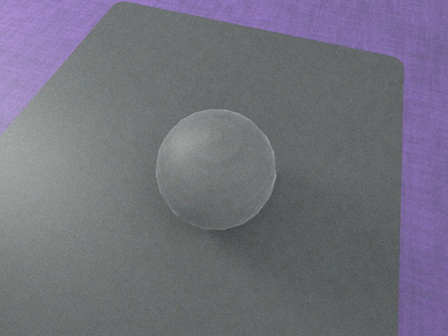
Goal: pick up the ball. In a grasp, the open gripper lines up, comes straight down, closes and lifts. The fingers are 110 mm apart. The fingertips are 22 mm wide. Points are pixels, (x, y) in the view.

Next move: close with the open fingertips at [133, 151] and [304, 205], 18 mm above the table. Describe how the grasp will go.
It's held firmly, and lifts cleanly.
